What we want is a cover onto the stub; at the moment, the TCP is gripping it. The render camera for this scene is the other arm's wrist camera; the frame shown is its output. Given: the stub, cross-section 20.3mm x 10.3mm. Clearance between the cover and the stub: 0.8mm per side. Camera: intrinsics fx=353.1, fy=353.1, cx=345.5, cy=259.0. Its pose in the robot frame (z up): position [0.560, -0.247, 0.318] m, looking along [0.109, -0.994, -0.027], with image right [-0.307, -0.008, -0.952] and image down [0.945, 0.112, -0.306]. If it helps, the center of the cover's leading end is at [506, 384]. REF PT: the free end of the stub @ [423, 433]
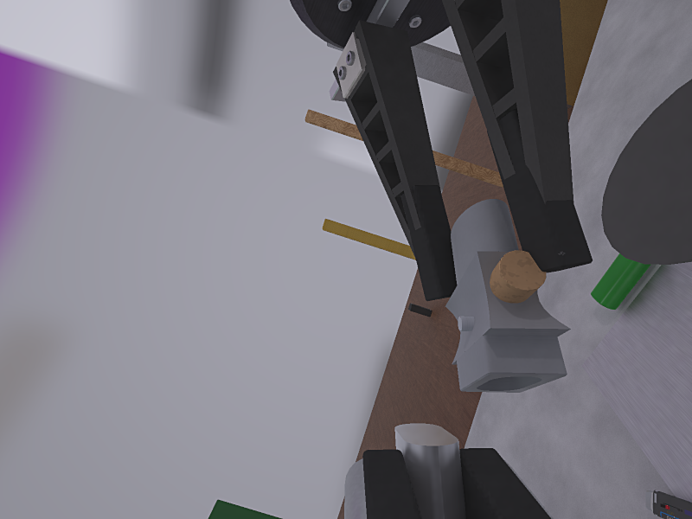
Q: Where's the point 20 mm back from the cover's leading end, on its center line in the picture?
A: [493, 309]
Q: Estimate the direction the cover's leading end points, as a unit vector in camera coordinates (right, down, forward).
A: [-0.03, 0.88, -0.47]
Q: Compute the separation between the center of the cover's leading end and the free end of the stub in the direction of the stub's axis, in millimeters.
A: 7.5
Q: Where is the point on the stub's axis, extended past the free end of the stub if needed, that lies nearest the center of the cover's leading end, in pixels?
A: [420, 394]
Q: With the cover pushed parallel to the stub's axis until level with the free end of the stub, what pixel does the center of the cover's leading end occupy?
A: [511, 416]
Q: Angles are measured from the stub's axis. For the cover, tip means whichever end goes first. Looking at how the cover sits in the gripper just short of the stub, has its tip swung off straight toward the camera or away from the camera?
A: Its tip has swung 14° toward the camera.
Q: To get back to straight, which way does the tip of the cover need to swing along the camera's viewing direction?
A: Away from the camera
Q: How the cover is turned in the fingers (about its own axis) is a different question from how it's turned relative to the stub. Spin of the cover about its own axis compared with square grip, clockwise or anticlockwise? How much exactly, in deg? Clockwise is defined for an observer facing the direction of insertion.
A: 27° clockwise
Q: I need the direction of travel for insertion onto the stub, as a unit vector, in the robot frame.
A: [0.88, 0.36, -0.32]
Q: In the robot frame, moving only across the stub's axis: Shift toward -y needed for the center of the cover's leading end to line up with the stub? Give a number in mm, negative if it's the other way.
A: -14.4
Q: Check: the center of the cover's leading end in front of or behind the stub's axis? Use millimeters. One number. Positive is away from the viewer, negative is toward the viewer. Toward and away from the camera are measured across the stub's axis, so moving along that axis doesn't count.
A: 21.9
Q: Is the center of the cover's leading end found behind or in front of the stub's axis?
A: behind
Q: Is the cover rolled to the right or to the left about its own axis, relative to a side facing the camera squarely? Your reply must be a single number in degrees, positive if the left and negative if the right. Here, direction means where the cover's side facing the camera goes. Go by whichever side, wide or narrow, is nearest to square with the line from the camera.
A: -21
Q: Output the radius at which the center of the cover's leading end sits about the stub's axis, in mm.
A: 29.0
